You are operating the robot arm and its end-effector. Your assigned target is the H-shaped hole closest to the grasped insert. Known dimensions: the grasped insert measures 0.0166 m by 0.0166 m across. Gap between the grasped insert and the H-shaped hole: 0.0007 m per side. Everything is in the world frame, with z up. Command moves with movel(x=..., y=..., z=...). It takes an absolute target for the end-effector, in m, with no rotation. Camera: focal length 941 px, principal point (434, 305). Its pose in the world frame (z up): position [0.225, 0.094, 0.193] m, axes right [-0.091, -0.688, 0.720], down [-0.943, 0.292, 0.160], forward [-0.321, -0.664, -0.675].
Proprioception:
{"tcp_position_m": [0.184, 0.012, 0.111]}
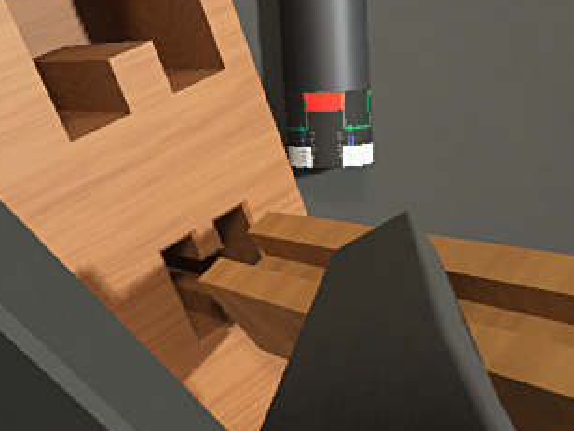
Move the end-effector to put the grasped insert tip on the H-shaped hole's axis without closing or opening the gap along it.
movel(x=0.184, y=0.013, z=0.111)
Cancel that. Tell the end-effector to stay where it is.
movel(x=0.184, y=0.012, z=0.111)
